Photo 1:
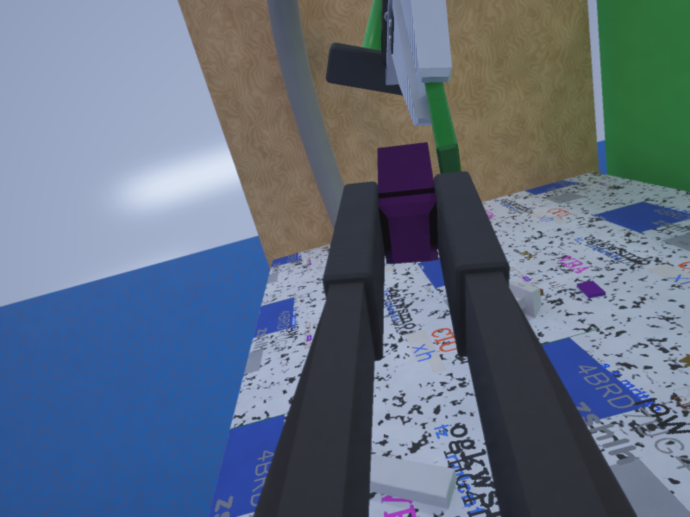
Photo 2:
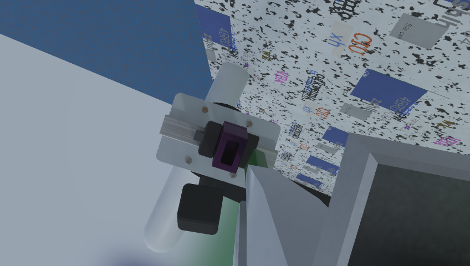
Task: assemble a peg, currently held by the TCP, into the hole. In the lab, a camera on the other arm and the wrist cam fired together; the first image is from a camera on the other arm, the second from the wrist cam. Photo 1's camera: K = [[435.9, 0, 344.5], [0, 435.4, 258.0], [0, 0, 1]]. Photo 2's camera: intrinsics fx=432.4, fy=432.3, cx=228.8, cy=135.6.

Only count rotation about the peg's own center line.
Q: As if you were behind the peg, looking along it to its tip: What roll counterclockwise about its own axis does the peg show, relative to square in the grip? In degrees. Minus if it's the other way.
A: -14
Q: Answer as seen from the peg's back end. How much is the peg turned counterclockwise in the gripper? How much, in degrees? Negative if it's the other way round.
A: -14
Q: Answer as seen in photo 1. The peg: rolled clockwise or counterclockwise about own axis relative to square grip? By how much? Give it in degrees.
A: counterclockwise, 14°
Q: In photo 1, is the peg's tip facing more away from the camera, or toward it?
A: toward
